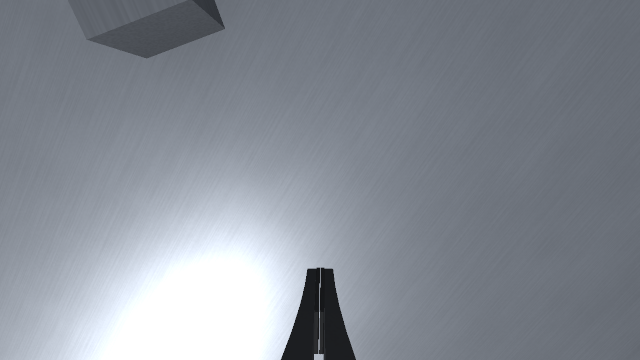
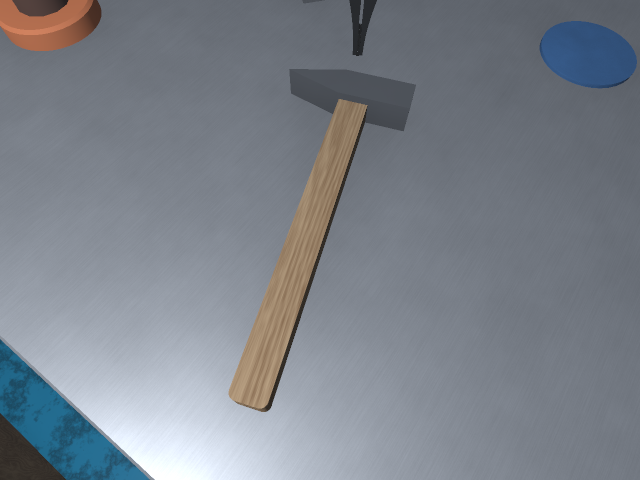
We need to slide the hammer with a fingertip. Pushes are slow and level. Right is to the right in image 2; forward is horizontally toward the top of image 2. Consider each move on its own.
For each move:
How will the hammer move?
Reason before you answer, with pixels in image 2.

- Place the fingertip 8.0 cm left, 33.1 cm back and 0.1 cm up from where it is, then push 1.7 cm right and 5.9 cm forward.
Center of mass: (354, 113)
Path: (238, 460) to (274, 352)
Looking along the push, its line passes 0.1 cm left of the center of mass.
That leaves almost no lever to turn it.
Answer: It slides along with almost no turn.

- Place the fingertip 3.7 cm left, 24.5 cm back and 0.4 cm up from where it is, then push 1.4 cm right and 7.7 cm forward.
Center of mass: (354, 113)
Path: (315, 310) to (335, 206)
Looking along the push, its line passes 0.1 cm left of the center of mass.
That leaves almost no lever to turn it.
Answer: It slides along with almost no turn.

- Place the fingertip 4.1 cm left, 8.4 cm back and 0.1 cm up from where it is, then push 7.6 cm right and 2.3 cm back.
Center of mass: (354, 113)
Path: (311, 121) to (406, 143)
Looking along the push, its line passes 1.6 cm right of the center of mass.
Pushing on the right turns it counterclockwise.
Answer: It slides, and turns counterclockwise by about 55° (seen from above).
